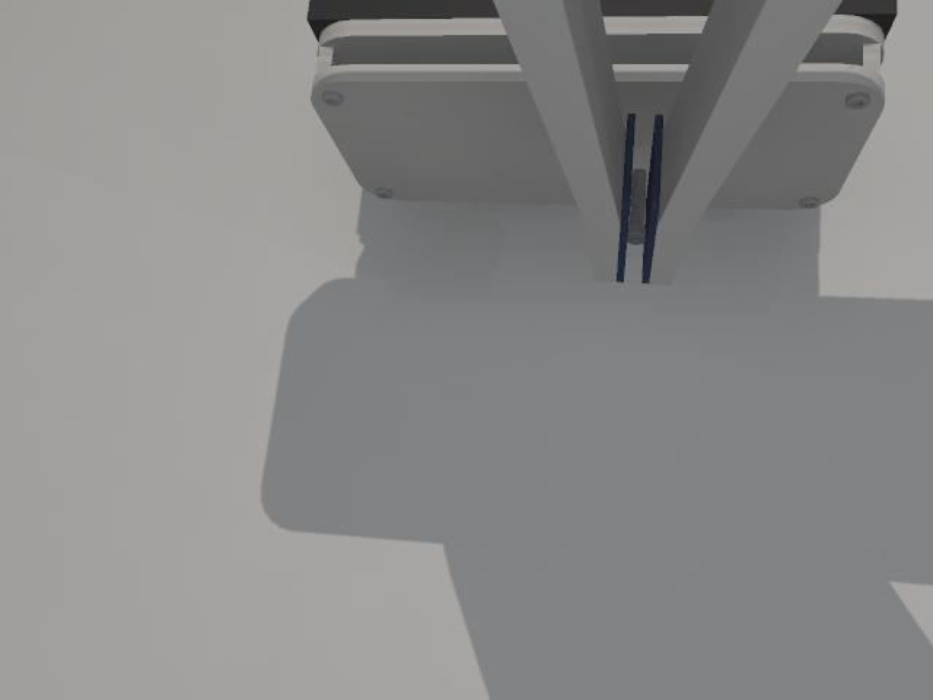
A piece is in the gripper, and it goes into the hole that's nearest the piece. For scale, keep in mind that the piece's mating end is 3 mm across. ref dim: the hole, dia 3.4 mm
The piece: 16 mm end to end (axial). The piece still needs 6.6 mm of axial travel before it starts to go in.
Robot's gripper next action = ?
Tilt the piece's back end 10° away from the camera, pivoting on its tip. Move the piece 1.2 mm left and 0.5 mm away from the camera. Then slide it straight in.
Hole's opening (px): (635, 144)
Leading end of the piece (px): (639, 172)
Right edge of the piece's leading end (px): (646, 172)
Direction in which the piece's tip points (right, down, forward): [0.12, -0.91, 0.39]
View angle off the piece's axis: 54°
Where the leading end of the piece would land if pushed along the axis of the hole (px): (641, 143)
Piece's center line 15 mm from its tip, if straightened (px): (635, 239)
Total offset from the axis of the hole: 1.3 mm
